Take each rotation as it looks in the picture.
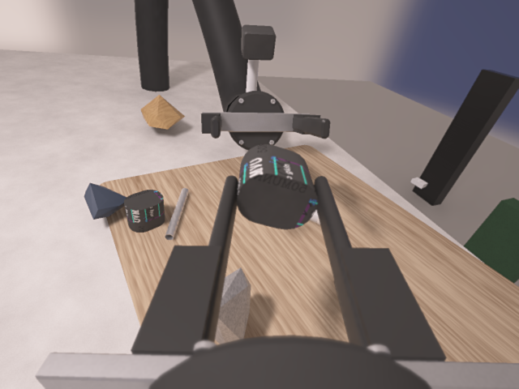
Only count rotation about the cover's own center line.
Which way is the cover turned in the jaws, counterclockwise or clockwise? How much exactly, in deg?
clockwise, 19°
